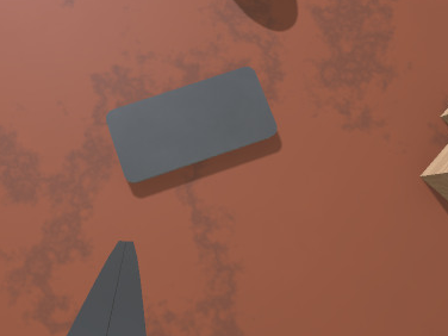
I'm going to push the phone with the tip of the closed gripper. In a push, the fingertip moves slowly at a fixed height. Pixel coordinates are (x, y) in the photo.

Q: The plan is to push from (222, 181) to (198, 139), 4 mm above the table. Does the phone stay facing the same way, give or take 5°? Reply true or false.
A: true
